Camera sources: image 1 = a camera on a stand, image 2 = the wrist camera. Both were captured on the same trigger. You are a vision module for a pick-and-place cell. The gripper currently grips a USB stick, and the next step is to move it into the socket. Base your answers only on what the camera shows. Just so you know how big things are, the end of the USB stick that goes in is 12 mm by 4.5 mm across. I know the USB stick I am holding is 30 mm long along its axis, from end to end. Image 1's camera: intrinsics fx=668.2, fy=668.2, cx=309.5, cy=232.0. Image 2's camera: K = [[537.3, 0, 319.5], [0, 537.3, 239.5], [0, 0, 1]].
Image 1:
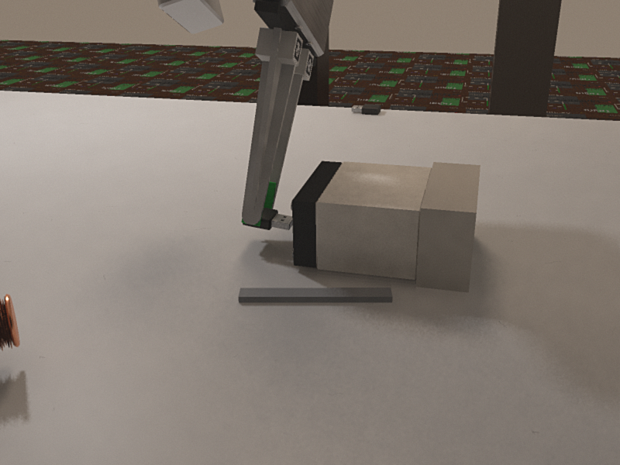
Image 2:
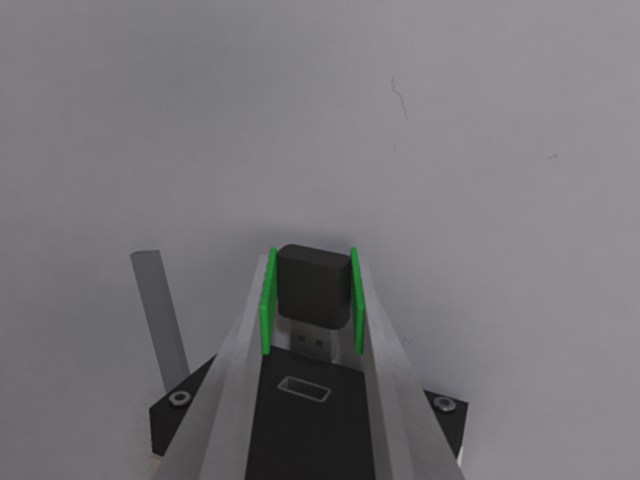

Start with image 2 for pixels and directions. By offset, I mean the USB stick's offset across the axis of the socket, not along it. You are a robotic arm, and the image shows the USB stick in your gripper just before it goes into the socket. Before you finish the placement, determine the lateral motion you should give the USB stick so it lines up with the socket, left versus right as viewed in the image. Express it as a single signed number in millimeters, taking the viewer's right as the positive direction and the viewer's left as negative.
-2.2 mm
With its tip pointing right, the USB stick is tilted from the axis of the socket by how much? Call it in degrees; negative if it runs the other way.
+3
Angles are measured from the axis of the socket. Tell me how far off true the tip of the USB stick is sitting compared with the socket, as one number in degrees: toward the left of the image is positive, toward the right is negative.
-3°
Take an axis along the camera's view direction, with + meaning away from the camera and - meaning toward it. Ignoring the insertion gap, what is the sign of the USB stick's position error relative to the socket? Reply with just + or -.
+
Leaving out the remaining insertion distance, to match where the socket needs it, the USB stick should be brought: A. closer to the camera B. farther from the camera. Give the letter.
A
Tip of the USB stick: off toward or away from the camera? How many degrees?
Away, 5°
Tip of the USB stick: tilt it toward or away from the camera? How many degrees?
Toward, 5°
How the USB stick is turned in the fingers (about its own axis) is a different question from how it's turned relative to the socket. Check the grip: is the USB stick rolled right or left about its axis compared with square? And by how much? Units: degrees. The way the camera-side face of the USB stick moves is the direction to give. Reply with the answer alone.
25° left
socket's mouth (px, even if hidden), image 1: (306, 221)
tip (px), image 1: (292, 223)
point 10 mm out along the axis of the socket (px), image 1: (291, 219)
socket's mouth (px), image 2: (304, 388)
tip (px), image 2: (313, 353)
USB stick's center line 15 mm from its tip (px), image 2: (313, 306)
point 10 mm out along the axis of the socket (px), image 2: (305, 357)
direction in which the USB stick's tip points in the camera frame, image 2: [0.00, 0.91, 0.42]
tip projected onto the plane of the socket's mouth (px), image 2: (312, 384)
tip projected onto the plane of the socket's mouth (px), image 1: (306, 224)
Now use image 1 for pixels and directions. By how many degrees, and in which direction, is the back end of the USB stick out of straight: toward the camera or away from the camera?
3°, toward the camera
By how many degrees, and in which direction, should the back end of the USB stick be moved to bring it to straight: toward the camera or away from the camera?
3°, away from the camera
